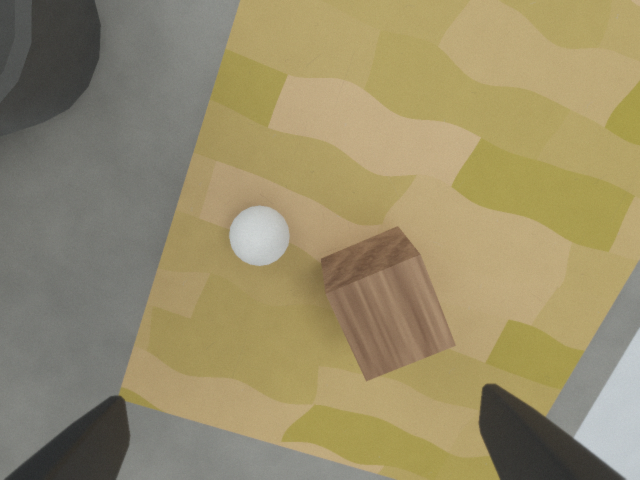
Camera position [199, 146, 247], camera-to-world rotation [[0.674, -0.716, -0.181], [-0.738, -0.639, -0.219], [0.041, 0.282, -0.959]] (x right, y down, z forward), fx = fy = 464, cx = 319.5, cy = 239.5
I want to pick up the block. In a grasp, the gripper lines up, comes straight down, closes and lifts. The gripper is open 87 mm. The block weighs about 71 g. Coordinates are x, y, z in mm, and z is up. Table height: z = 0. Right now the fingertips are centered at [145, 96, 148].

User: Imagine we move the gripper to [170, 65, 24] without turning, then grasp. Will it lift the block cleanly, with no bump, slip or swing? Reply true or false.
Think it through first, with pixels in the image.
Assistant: Open fingertips: [295, 260] and [465, 256]
Their height above the table: 24 mm
Way in: clear.
The fingers overlap it by 26 mm from their tips.
Width at the pads: 50 mm
Once gripped, the pads press on it about 10° from head-on.
Weight: about 71 g
Center of mass: [383, 298], 22 mm horizontally from the middle of where it's gripped
The pads can hold that.
Answer: true

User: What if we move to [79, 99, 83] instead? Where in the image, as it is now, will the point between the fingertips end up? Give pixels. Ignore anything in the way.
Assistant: [190, 409]

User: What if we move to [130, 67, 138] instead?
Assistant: [345, 477]
